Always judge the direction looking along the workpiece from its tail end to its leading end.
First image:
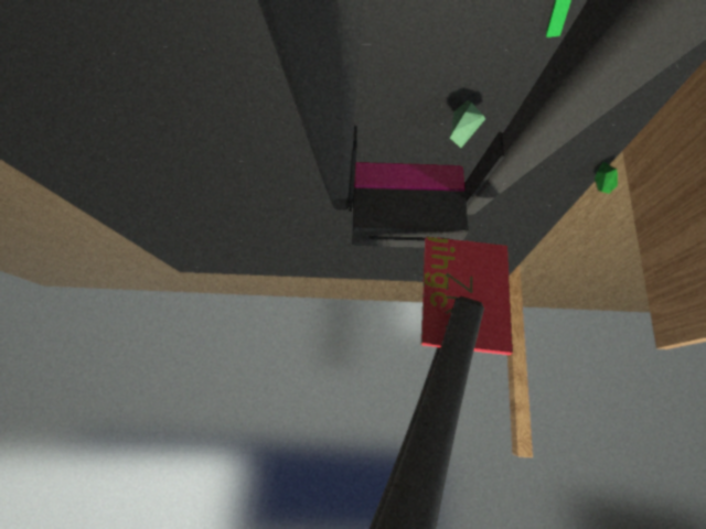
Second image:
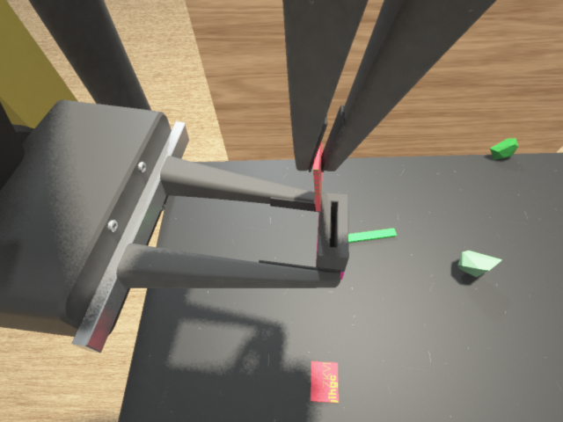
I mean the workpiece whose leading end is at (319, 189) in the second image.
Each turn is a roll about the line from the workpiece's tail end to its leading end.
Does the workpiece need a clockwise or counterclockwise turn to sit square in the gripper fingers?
Counterclockwise
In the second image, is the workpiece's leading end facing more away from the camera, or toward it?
Away
